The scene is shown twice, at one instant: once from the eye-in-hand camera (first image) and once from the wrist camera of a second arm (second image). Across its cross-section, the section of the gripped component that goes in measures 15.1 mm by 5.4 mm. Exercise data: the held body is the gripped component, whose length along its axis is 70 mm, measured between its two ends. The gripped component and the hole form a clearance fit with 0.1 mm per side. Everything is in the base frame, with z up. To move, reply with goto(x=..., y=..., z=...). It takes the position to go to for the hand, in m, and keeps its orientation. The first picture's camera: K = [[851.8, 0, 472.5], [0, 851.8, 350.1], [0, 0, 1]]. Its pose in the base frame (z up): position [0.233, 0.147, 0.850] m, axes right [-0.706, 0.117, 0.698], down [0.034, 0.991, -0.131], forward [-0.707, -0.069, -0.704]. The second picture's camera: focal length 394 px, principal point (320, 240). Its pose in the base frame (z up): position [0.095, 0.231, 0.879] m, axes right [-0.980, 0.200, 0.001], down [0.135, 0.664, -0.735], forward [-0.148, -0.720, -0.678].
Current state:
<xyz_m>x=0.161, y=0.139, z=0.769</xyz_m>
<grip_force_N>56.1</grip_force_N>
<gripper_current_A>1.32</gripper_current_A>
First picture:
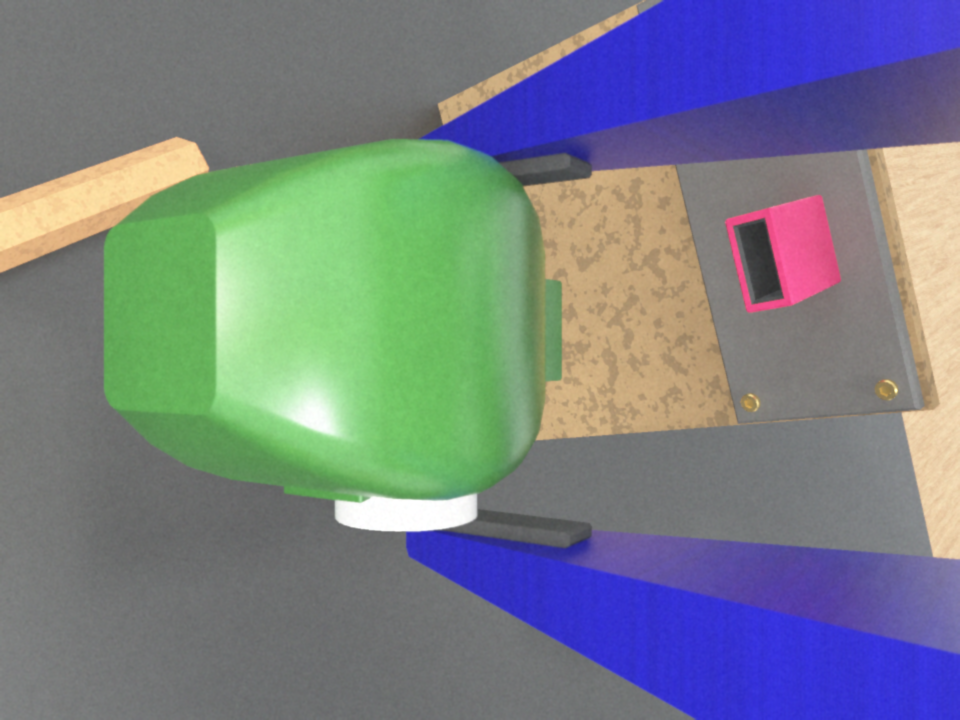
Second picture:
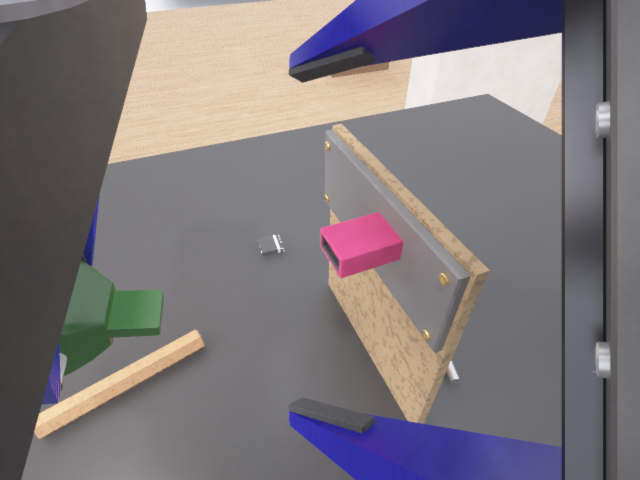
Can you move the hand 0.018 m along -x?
goto(x=0.143, y=0.139, z=0.769)
